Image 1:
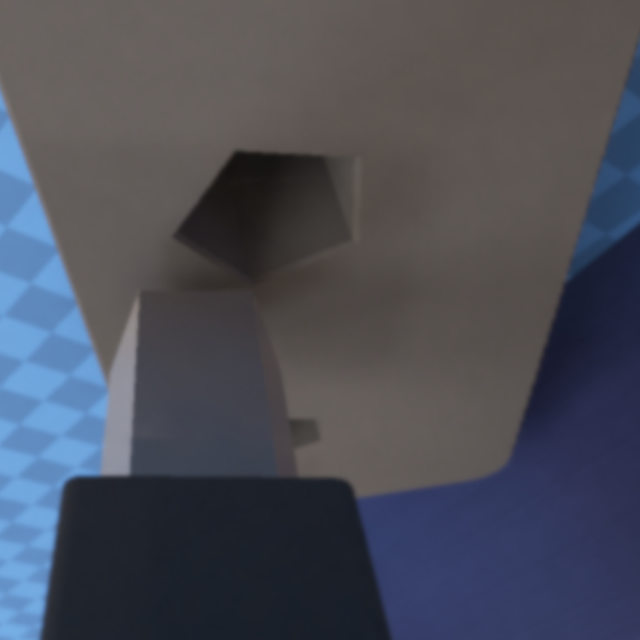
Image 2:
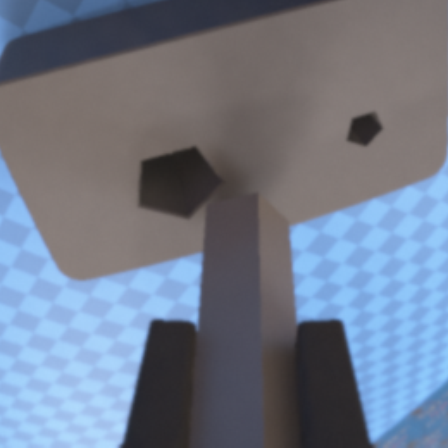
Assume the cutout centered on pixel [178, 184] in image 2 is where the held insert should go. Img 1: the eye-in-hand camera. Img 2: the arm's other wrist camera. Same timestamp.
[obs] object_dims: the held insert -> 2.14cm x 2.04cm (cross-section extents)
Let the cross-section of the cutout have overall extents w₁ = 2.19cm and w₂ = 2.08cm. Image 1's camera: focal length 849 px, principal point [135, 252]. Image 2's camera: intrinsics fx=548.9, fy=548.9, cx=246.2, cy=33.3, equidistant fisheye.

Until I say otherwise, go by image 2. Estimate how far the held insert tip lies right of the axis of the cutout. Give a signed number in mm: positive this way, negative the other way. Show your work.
Tip at [244, 220], cutout at [178, 184]
Gap along the axis ≈ 6.4 mm
Pushed straight in, it lands at [238, 204]
Its miss has a component of 51.5 px right
Scale that way ≈ 3.93 px/mm
Offset = 51.5 / 3.93 = 13.1 mm
=> +13.1
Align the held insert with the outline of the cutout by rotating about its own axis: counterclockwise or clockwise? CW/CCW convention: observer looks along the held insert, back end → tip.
Clockwise
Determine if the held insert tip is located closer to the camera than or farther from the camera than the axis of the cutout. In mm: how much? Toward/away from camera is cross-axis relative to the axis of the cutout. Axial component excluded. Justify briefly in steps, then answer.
Image 2: tip at [244, 220], cutout at [178, 184]
Image 1: tip at [195, 346], cutout at [275, 218]
Let g be the gap along the axis, d the offset away from image 2's camera, and s the offset to the right in image 2
s ≈ 13.1 mm
In image 2 it looks 12.8 mm out along the axis: 0.6 g + 0.8 d - 0.06 s = 12.8
In image 1 it looks 12.8 mm out along the axis: 0.73 g - 0.07 d + 0.68 s = 12.8
Solving: g = 6.5 mm, d = 12.1 mm
=> Farther, 12.1 mm
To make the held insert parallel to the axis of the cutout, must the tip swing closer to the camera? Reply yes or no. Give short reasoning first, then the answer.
If it were straight, the held insert would be seen about 43° from end-on
It's seen about 47° from end-on
Its back end leans 47 - 43 = 4° farther from the camera, so its tip points closer to the camera
=> No
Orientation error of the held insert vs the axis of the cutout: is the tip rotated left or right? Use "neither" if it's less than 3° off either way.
Right
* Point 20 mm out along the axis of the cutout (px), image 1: [313, 358]
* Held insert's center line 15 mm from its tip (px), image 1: [198, 434]
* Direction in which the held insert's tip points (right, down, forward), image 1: [0.03, -0.55, 0.84]
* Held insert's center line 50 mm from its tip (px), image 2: [243, 402]
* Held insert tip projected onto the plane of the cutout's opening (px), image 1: [188, 306]
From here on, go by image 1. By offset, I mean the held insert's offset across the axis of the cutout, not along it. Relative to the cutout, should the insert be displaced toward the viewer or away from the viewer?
Toward the viewer
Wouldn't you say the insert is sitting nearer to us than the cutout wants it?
No
